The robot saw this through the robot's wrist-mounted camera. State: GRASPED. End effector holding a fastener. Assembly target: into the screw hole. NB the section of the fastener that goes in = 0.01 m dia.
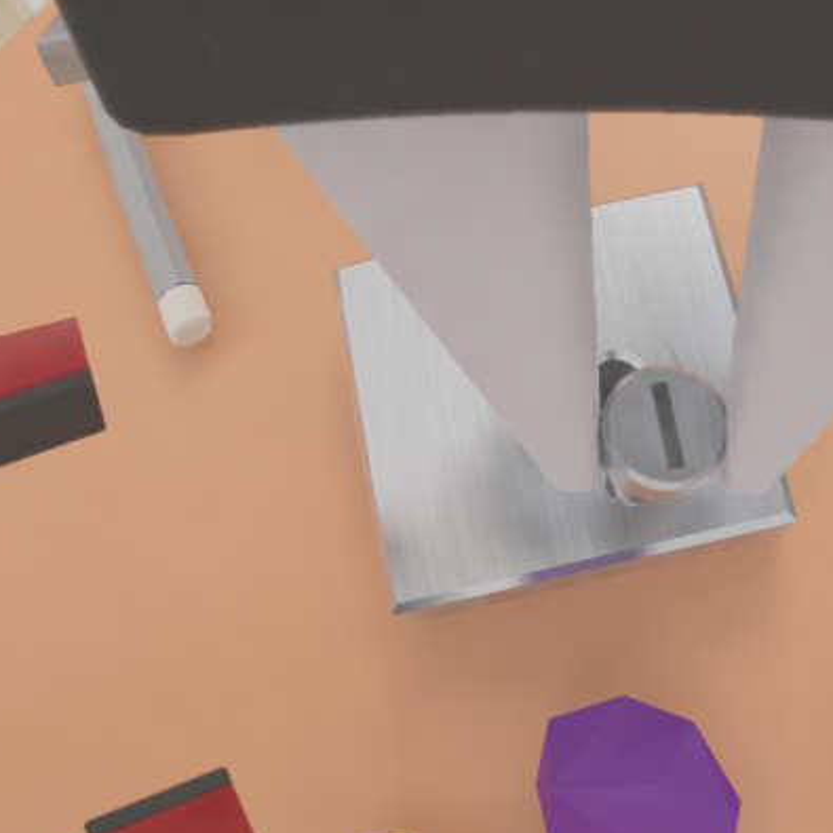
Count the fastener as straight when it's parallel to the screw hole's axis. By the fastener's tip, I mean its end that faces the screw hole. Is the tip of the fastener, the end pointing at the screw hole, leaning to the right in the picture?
No

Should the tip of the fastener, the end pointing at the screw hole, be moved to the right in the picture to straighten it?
Yes

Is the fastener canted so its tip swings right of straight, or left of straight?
Left

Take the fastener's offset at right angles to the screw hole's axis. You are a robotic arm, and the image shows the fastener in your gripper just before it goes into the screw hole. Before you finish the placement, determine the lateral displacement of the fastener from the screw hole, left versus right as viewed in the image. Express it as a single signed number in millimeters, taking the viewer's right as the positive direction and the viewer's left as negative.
+2.9 mm

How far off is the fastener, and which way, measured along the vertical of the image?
19.4 mm toward the bottom

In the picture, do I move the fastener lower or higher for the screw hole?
Move it higher in the picture.
